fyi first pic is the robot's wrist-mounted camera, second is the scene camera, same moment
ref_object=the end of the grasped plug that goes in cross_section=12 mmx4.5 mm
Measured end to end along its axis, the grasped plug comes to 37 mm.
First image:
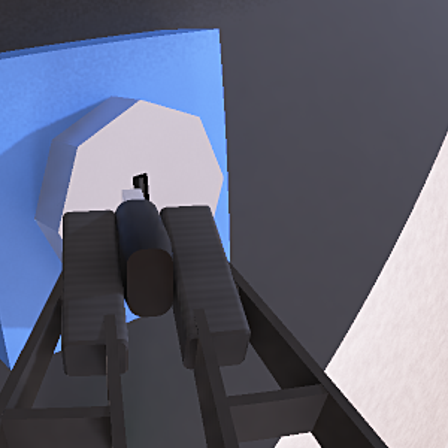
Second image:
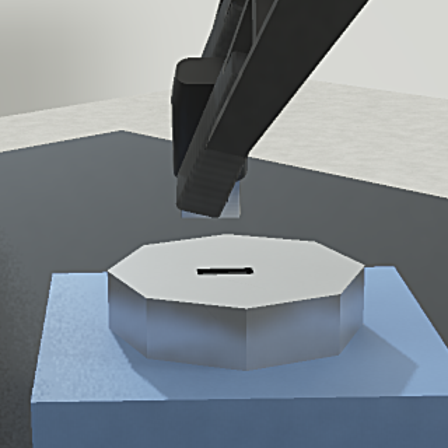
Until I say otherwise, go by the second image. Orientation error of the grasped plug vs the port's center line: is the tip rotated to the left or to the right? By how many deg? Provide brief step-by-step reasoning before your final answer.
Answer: Tip at [210, 211]
30 mm back along its center line: [210, 100]
If it were straight, that would be at [209, 66]
The difference has a component of 0.5 px to the right
At about 5.14 px/mm, that's 0.5 / 5.14 = 0.1 mm
Its back end leans asin(0.1 / 30) = 0° that way
Answer: 0 degrees
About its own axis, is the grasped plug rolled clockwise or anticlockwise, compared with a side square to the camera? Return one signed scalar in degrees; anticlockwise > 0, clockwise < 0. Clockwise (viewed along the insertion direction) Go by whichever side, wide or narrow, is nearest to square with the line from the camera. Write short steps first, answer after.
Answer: Across its tip, its midline runs from [181, 210] to [239, 211]
Square to the camera, that would run from [181, 211] to [239, 210]
So it's rolled about 1° clockwise
Answer: -1
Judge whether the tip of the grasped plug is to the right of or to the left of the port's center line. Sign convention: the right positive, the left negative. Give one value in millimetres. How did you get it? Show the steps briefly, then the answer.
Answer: Tip at [210, 211], port at [225, 271]
Gap along the axis ≈ 17.9 mm
Pushed straight in, it lands at [210, 293]
Its miss has a component of 14.4 px to the left
Scale that way ≈ 4.66 px/mm
Offset = 14.4 / 4.66 = 3.1 mm
Answer: -3.1
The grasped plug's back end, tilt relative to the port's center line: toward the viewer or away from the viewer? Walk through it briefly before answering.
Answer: If it were straight, the grasped plug would be seen about 76° from end-on
It's seen about 45° from end-on
Its back end leans 76 - 45 = 31° toward the viewer, so its tip points away from the viewer
Answer: Toward
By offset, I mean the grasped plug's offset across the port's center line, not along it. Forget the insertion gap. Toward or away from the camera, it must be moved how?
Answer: Away from the camera
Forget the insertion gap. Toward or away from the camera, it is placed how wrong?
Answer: Too much toward the camera
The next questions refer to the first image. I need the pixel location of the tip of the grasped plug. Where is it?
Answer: [131, 213]
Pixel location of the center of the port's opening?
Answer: [141, 196]
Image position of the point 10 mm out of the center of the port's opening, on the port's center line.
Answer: [164, 204]
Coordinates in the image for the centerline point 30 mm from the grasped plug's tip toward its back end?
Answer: [145, 266]
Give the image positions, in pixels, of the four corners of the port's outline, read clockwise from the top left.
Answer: [132, 176], [147, 172], [150, 215], [136, 220]
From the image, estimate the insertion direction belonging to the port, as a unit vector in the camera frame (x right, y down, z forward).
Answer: [-0.53, -0.17, 0.83]
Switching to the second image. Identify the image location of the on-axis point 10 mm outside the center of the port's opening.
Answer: [225, 227]
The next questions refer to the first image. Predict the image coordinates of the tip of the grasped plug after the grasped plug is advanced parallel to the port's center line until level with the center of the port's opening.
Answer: [90, 197]
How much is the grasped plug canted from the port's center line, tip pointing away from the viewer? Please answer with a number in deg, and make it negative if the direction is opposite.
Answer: 28
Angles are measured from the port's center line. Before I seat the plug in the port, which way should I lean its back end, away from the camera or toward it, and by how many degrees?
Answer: Away from the camera, by 28 degrees.
